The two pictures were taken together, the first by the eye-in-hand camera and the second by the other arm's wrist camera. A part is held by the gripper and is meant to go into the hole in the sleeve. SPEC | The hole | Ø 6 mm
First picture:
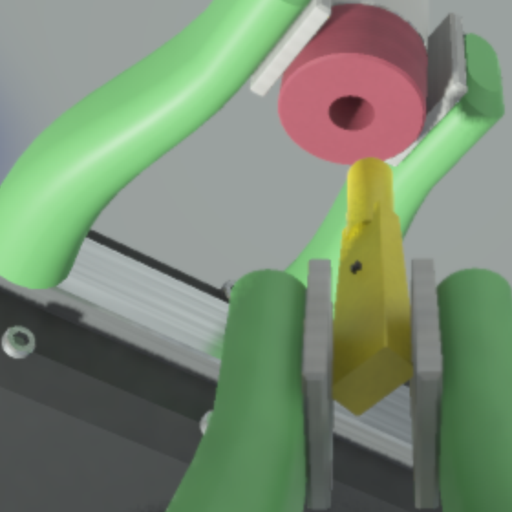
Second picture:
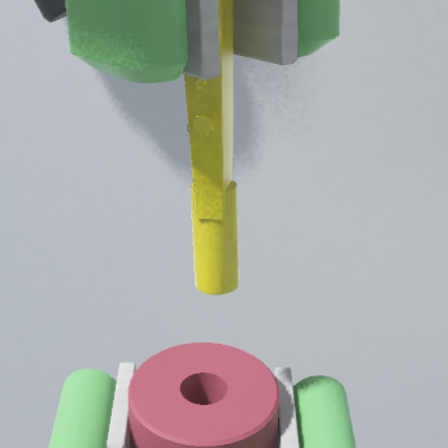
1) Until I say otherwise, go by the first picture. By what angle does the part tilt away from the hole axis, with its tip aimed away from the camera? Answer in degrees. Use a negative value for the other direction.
10
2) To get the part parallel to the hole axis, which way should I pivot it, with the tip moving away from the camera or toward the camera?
Toward
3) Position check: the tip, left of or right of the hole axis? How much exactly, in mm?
Right, 3.0 mm
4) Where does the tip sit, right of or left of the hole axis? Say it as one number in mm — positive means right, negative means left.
3.0
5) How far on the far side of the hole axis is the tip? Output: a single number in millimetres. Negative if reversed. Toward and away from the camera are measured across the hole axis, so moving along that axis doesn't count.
-2.2
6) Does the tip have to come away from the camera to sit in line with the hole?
Yes
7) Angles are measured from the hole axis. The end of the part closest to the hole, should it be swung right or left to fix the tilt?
It should be swung right.
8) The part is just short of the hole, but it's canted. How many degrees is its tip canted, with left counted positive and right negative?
+2°
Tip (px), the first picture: (370, 175)
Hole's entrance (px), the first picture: (351, 113)
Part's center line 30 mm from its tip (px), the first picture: (371, 345)
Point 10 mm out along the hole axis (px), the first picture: (346, 166)
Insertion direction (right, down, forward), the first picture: [0.06, -0.64, 0.77]
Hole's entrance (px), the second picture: (203, 388)
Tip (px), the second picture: (217, 285)
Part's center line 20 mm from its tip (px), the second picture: (211, 124)
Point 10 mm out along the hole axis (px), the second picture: (204, 325)
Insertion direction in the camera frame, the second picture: [0.00, 0.84, 0.54]
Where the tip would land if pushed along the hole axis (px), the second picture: (215, 370)
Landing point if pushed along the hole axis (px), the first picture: (375, 102)
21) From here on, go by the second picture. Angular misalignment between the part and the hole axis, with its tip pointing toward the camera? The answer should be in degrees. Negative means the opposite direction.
10
